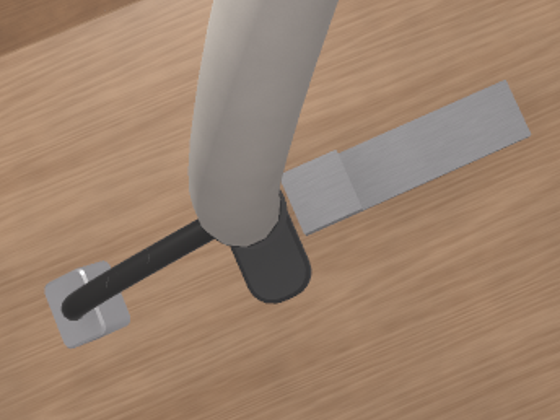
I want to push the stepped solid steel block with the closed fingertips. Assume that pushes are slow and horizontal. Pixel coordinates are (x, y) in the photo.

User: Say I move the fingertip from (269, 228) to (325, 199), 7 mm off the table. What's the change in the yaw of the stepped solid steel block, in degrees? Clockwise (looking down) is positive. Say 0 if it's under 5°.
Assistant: 0
